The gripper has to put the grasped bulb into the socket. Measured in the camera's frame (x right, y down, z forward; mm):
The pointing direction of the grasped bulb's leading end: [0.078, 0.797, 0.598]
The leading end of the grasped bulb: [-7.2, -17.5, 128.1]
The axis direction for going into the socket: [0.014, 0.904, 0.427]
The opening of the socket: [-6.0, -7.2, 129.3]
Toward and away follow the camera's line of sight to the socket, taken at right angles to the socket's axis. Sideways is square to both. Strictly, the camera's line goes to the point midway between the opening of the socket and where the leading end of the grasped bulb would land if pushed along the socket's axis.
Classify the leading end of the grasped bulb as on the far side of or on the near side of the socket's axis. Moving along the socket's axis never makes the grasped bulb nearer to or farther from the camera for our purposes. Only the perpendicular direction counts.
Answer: far side

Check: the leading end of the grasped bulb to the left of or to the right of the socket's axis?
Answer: left

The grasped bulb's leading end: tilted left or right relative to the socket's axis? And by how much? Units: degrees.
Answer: 4° right

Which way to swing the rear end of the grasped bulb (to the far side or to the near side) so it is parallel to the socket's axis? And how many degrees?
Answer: 11° to the far side
